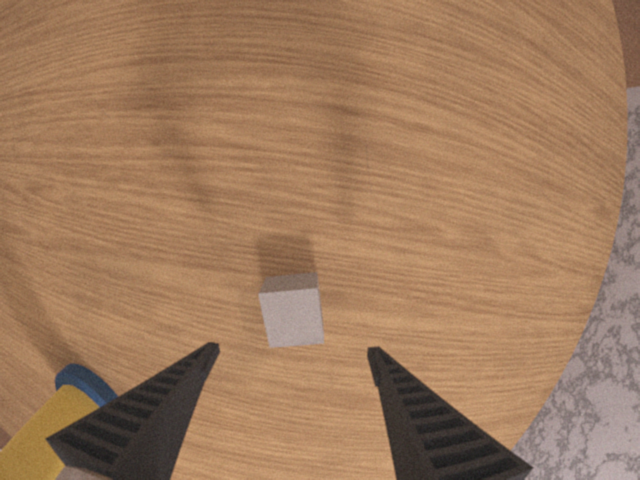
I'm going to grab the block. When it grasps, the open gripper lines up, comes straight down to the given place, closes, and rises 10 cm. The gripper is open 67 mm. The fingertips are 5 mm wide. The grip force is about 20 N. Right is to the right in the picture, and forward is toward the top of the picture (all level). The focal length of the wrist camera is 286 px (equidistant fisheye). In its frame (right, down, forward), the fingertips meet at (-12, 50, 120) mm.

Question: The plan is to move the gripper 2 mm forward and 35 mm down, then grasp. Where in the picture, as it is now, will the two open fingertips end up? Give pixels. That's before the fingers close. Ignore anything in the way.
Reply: (238, 310) and (357, 312)

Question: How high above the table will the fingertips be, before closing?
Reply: 18 mm

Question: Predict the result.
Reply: It's held firmly, and lifts cleanly.
